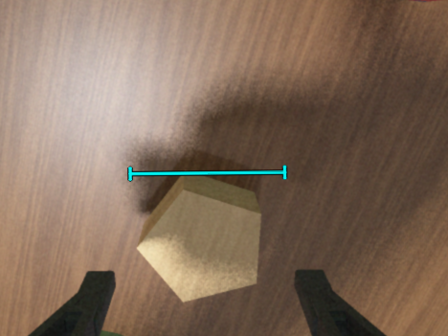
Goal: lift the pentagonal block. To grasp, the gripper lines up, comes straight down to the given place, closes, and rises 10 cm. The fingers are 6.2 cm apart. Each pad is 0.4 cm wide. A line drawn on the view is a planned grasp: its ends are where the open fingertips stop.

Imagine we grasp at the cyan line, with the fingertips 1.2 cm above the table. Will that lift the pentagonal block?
No
